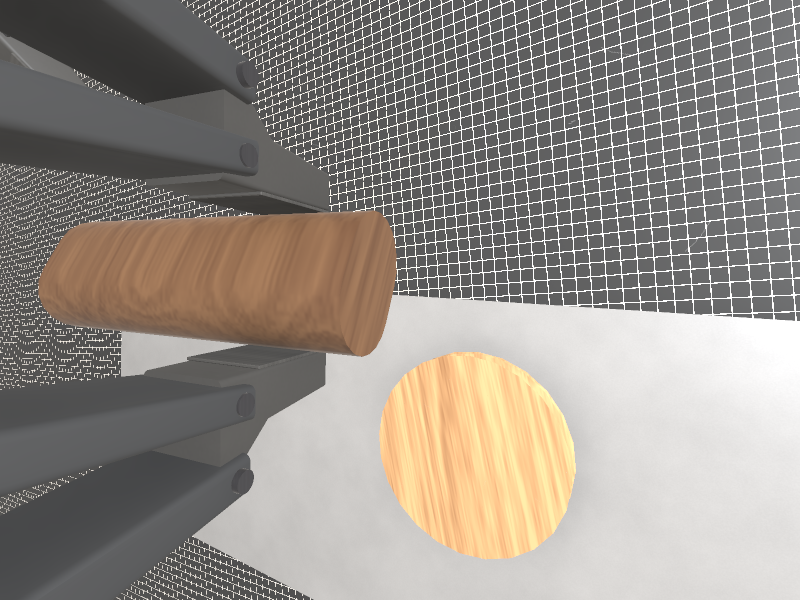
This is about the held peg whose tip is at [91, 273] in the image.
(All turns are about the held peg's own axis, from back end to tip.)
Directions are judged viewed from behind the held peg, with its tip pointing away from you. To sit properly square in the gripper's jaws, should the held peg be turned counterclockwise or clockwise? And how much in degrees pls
27 degrees counterclockwise
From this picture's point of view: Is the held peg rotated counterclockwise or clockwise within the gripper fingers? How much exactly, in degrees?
27 degrees clockwise
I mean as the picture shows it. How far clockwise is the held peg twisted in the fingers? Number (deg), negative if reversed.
27
